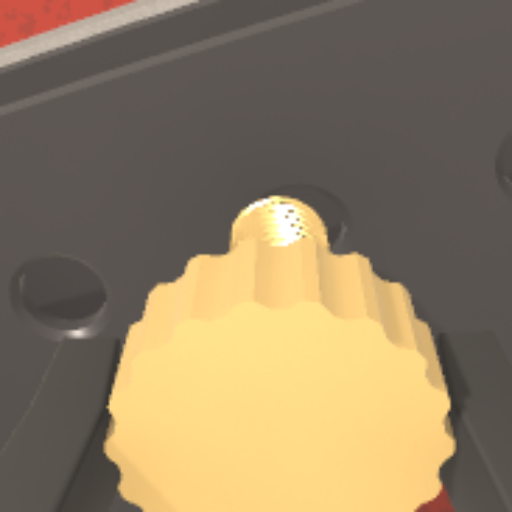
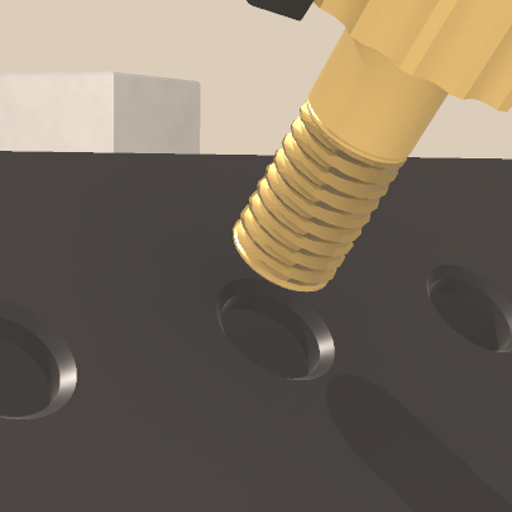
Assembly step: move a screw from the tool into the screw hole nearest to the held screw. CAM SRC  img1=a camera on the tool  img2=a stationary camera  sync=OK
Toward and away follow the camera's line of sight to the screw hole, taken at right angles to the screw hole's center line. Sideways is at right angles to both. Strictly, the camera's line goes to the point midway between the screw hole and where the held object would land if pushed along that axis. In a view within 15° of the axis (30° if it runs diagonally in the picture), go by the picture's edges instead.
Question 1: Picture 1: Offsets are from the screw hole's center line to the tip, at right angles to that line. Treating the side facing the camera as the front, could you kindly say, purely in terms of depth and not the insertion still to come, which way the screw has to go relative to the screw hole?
Toward the back
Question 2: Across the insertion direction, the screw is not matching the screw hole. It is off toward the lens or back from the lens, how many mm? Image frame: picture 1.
Toward the lens, 6 mm.
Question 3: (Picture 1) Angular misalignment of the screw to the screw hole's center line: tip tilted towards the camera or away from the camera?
Away
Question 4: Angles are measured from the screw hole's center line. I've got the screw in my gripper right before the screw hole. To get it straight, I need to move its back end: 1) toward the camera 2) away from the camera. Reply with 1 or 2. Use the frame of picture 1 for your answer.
2
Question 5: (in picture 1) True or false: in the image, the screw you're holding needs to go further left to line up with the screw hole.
False
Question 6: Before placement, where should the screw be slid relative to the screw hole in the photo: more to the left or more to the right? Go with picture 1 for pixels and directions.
It should be slid more to the right.
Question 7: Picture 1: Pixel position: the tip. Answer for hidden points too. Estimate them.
[278, 239]
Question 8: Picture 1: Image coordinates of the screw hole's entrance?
[298, 234]
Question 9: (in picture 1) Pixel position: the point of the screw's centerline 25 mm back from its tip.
[279, 300]
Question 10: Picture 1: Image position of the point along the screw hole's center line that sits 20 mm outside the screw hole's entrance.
[300, 285]
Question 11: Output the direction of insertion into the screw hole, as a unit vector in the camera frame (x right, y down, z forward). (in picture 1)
[-0.01, -0.40, 0.92]
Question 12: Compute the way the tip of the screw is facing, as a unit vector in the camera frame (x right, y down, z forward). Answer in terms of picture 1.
[0.00, -0.32, 0.95]
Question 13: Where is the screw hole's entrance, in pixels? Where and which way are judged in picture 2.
[276, 327]
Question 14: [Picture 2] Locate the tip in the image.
[280, 256]
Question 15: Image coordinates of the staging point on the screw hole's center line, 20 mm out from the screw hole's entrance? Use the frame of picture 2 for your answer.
[330, 252]
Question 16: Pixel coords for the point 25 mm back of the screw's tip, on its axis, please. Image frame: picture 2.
[347, 144]
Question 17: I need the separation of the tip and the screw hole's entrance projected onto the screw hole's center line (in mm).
12
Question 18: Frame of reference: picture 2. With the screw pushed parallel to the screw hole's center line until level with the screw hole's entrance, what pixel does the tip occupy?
[250, 301]
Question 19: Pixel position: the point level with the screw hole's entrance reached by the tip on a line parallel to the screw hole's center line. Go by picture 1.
[278, 211]
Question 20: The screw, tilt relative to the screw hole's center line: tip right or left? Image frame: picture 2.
Right
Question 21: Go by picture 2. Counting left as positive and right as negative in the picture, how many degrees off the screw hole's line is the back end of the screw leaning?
3°
